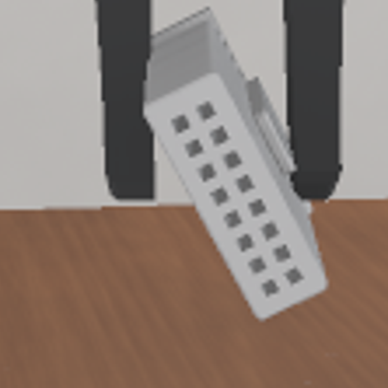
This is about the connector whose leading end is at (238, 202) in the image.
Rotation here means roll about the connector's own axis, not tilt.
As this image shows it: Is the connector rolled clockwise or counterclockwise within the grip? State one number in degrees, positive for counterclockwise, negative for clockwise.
26.9
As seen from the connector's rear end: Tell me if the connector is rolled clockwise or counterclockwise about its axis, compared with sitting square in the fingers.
clockwise
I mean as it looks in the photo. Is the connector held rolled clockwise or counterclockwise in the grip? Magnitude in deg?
counterclockwise, 26.9°
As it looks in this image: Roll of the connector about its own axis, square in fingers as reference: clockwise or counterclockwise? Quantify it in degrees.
counterclockwise, 26.9°
